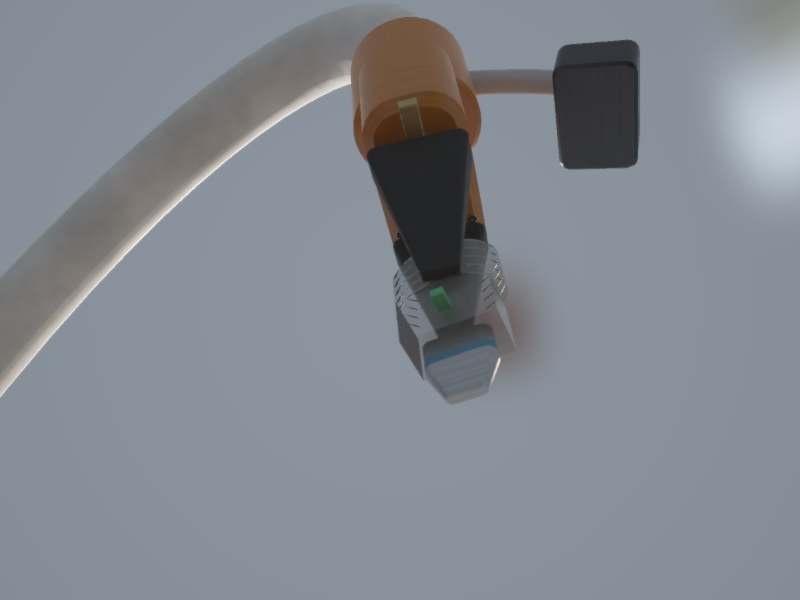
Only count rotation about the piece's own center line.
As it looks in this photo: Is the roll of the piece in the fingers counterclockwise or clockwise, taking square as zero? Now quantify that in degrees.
Counterclockwise, 11 degrees
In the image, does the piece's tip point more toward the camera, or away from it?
Toward
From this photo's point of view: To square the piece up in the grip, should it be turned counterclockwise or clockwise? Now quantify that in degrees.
Clockwise, 11 degrees
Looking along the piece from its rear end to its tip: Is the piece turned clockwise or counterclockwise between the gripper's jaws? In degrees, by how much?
Clockwise, 11 degrees
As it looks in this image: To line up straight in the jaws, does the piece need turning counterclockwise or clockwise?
Clockwise
